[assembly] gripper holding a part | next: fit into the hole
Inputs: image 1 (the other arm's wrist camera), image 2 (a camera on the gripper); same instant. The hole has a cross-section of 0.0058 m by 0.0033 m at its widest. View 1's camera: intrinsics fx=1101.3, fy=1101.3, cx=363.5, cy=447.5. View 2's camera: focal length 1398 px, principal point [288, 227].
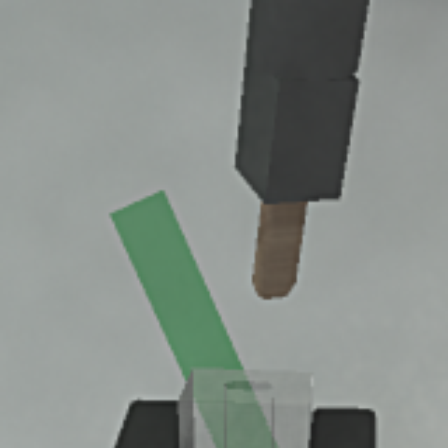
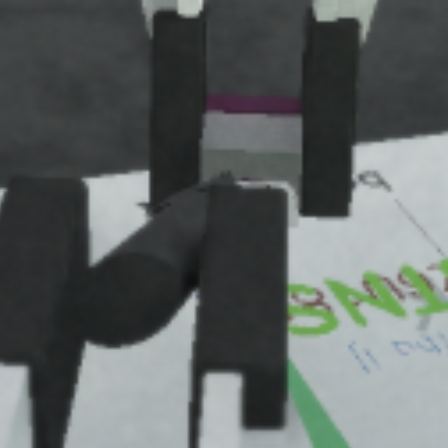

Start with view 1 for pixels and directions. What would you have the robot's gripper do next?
Swing the part's tail end 5.5° to the left and 17.0° further from the camera, pivoting on its tip. Roll it 27.6° clockwise, as seen from its tail end. Shift the part 2.6 mm to the left and 4.4 mm further from the camera. Then push it straight in.

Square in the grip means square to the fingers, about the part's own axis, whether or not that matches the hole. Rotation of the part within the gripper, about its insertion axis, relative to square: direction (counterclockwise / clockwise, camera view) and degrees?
counterclockwise, 26.6°

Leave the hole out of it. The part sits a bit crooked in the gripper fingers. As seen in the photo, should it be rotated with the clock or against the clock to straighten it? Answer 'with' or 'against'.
with

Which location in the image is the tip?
[272, 294]

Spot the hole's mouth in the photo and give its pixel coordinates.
[248, 385]

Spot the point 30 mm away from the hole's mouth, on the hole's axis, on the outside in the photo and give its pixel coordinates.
[250, 123]

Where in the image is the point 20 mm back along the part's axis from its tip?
[294, 122]

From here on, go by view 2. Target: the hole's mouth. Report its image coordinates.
[250, 188]

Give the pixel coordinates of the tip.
[228, 197]

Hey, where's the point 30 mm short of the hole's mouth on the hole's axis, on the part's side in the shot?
[245, 286]

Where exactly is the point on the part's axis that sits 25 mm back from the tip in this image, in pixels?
[198, 226]

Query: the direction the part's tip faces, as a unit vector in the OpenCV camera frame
[0.10, -0.16, 0.98]

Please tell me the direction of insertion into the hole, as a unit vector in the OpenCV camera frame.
[0.00, -0.44, 0.90]

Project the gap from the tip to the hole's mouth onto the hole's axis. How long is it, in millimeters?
12.2 mm

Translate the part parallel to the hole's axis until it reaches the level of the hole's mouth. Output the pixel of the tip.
[231, 162]

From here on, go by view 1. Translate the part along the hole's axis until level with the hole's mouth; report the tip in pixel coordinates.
[271, 398]

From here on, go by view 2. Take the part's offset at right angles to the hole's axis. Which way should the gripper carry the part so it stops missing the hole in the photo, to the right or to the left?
It should carry it to the right.
